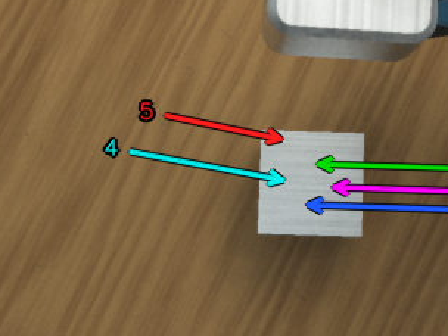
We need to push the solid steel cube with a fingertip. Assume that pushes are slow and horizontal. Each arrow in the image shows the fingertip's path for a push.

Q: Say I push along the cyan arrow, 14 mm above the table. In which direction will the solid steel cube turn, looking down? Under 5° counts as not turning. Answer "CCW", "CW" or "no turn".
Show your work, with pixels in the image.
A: The push goes from (131, 151) to (282, 180).
In the image, it goes mostly right.
The center of mass is at (310, 186).
The push's line passes through the center of mass.
Pushing right, through the center of mass, slides it with almost no turn.
Answer: no turn
